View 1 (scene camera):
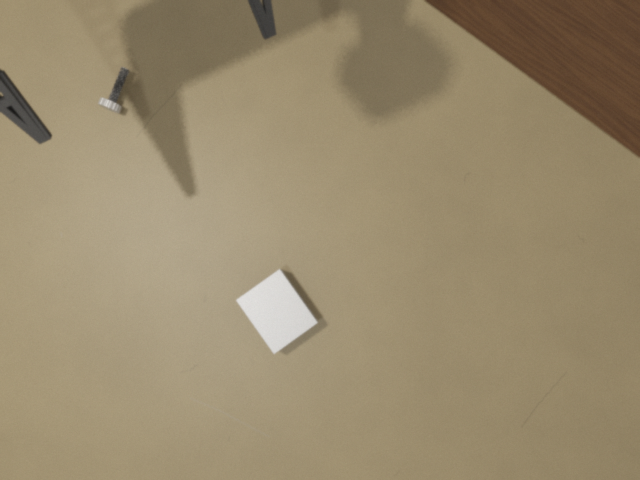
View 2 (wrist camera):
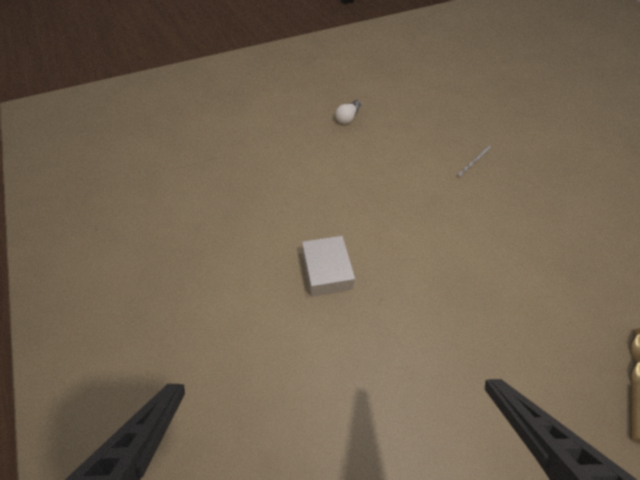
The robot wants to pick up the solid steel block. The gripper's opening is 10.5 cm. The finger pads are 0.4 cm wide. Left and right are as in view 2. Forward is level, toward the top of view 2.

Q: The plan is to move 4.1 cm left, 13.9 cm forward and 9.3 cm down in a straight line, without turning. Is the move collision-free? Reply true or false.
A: true
